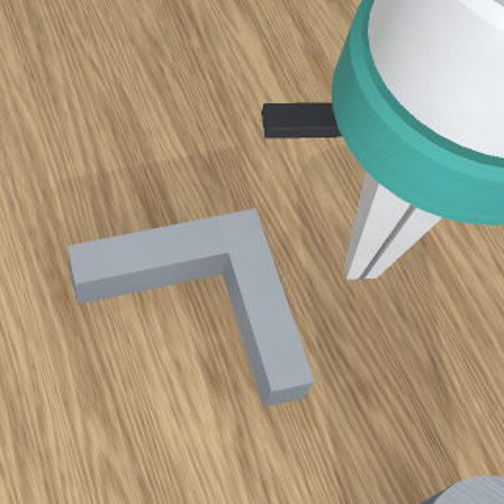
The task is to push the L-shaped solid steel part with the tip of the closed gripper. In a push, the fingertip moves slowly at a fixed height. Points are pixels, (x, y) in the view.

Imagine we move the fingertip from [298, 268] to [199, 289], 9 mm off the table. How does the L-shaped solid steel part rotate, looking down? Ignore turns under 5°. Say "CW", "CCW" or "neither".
neither
